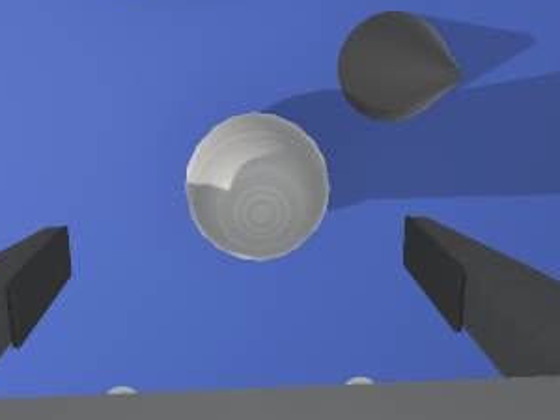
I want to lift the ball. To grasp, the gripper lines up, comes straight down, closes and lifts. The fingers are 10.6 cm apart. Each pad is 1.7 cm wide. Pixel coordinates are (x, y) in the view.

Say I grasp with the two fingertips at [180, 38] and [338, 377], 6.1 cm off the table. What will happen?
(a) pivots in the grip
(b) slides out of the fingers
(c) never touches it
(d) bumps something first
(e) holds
c
